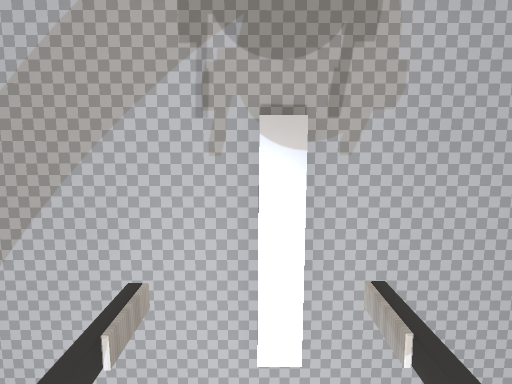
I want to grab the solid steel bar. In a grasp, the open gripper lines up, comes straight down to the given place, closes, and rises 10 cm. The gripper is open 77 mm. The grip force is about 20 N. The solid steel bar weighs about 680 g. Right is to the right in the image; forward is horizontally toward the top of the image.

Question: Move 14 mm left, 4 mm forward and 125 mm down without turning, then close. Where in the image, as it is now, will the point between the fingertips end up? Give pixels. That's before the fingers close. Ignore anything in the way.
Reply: (236, 213)

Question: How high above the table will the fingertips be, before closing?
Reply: 8 mm

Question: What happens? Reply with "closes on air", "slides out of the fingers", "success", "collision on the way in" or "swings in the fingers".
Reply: collision on the way in
